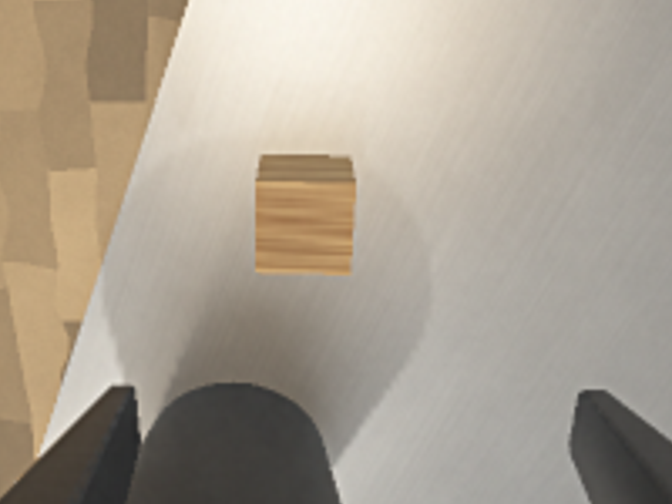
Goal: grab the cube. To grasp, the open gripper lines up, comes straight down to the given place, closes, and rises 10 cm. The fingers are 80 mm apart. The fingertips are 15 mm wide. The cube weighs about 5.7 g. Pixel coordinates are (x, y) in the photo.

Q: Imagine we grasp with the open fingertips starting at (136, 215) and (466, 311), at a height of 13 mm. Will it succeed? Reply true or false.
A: true
